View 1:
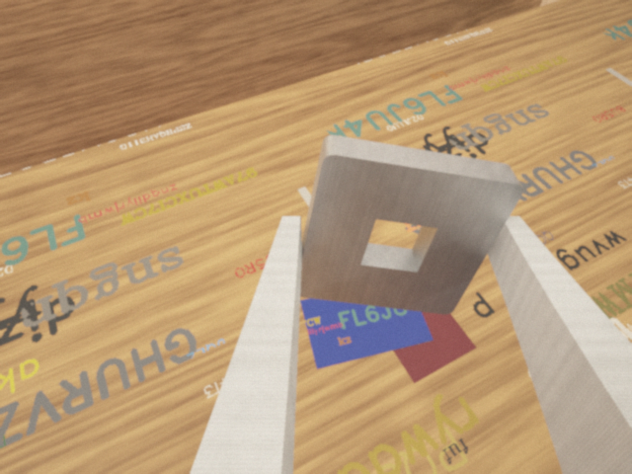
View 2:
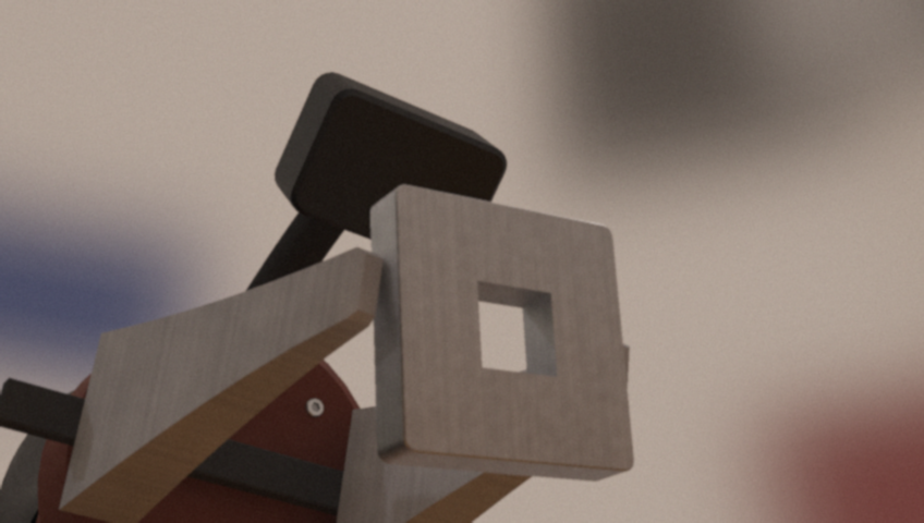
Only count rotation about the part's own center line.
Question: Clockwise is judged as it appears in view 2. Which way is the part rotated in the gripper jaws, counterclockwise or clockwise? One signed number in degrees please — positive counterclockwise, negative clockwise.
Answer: 10

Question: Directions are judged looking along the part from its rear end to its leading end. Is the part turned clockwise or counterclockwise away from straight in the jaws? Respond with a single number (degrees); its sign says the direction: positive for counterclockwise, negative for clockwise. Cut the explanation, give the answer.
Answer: -10

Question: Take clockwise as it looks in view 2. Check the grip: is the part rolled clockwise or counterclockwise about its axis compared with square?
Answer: Counterclockwise

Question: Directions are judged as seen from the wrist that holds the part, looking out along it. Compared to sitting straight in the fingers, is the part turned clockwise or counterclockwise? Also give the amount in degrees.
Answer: Clockwise, 10°
